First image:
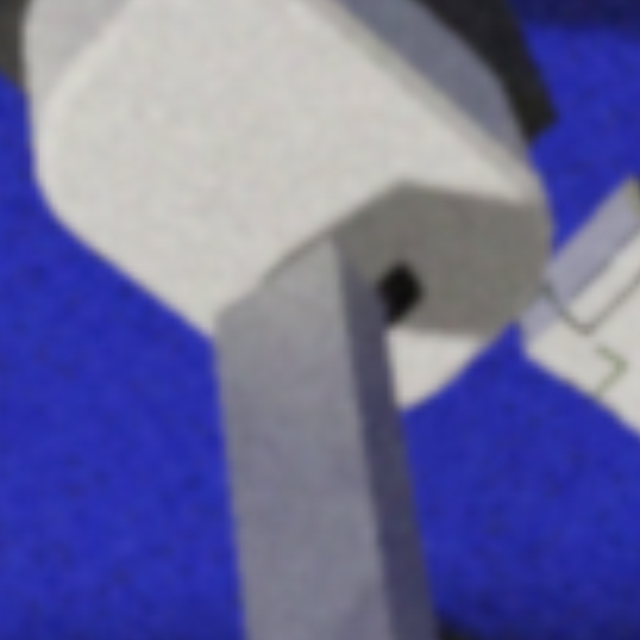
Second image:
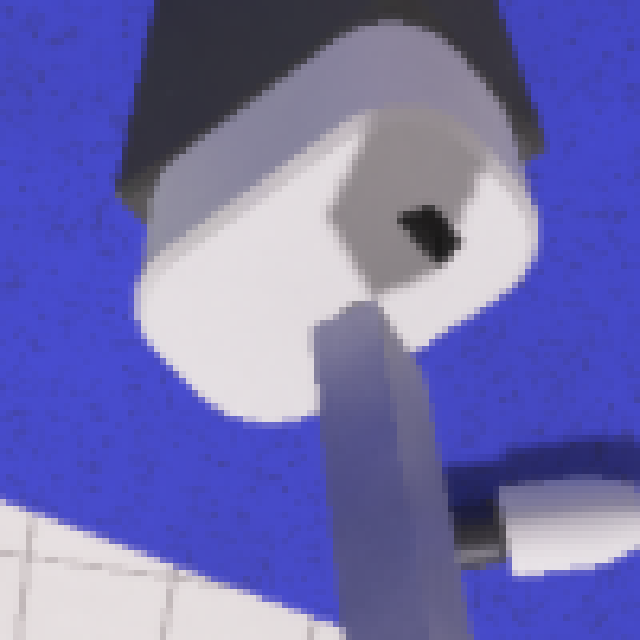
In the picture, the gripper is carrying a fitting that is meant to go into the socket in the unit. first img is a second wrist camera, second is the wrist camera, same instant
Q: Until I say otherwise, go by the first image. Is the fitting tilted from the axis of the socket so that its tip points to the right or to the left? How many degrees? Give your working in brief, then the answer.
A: Tip at (291, 265)
30 mm back along its center line: (330, 553)
If it were straight, that would be at (357, 530)
The difference has a component of 32.8 px to the left
At about 18.42 px/mm, that's 32.8 / 18.42 = 1.8 mm
Its rear end leans asin(1.8 / 30) = 3° that way, so its tip points to the right
So: 3° right
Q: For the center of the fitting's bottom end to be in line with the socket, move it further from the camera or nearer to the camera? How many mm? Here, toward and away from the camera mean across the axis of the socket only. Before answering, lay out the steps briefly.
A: The first image: tip at (291, 265), socket at (384, 306)
The second image: tip at (362, 312), socket at (432, 233)
Let g be the gap along the axis, d the offset away from the first image's camera, and s the offset to the right in the first image
s ≈ -5.0 mm
In the first image it looks -4.3 mm out along the axis: 0.51 g + 0.86 d + 0.02 s = -4.3
In the second image it looks -6.8 mm across the axis (right is positive): 1.0 d + 0.05 s = -6.8
Solving: g = 2.8 mm, d = -6.6 mm
So: 6.6 mm further
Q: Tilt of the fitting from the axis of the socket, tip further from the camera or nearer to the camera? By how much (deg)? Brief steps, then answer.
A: If it were straight, the fitting would be seen about 29° from end-on
It's seen about 32° from end-on
Its rear end leans 32 - 29 = 3° further from the camera, so its tip points nearer to the camera
So: 3° nearer
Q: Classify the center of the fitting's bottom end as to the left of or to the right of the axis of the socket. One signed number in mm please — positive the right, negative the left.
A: -5.0
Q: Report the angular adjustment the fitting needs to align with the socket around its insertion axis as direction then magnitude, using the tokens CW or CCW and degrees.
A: CCW 11
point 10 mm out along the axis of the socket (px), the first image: (407, 385)
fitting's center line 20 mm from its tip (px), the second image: (387, 491)
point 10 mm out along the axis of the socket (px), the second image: (445, 304)
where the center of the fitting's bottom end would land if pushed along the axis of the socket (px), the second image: (360, 291)
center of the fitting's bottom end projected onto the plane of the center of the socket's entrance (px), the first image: (286, 243)
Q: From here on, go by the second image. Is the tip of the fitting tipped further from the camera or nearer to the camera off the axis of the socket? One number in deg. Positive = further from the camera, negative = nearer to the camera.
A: -3
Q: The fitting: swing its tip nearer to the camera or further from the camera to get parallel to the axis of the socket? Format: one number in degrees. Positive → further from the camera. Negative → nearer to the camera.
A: 3
